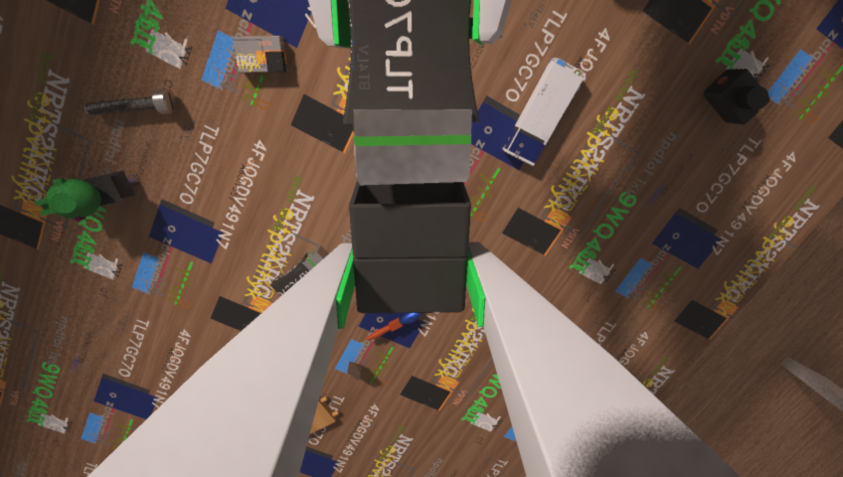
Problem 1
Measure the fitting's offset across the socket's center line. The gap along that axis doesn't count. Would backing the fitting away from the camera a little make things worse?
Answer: No
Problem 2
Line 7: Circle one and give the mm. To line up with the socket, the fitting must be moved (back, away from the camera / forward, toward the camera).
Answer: Back, away from the camera, 6.2 mm
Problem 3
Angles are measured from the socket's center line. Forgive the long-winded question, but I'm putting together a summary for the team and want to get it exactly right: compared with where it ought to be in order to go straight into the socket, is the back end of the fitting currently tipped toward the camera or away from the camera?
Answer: Away
